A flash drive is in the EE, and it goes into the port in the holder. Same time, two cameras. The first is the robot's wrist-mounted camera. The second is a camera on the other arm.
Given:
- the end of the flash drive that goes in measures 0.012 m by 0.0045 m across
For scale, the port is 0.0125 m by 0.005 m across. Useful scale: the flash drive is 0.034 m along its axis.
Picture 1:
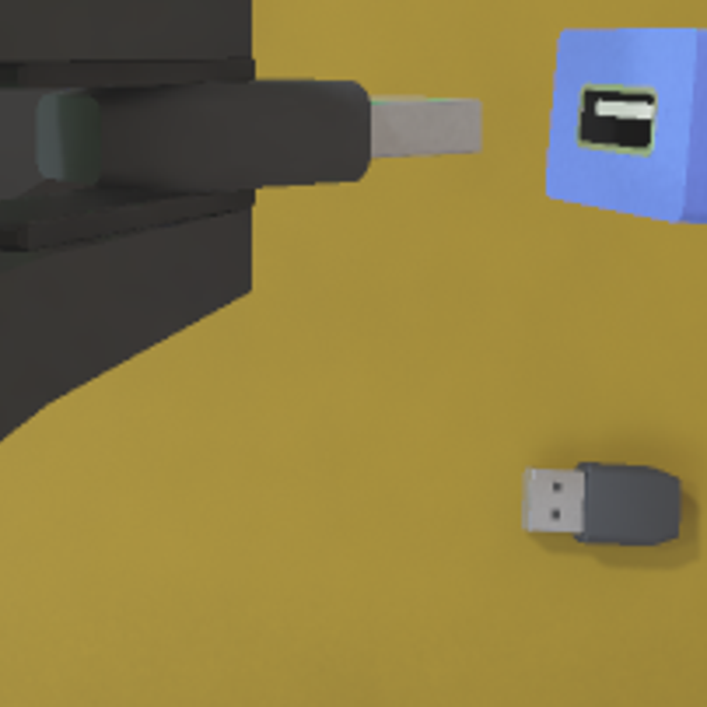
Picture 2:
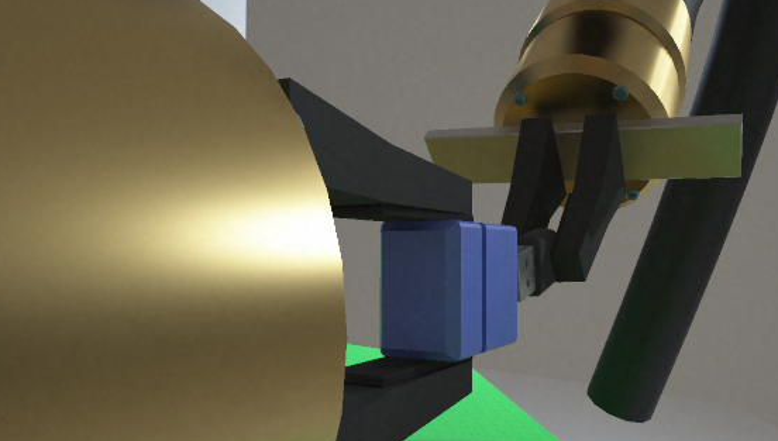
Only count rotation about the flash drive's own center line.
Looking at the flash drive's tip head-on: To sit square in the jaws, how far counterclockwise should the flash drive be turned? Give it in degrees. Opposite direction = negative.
0
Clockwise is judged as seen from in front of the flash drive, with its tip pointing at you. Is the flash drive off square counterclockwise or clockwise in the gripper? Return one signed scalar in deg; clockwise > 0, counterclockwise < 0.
0
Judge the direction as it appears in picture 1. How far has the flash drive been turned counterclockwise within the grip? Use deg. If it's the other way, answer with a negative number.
0
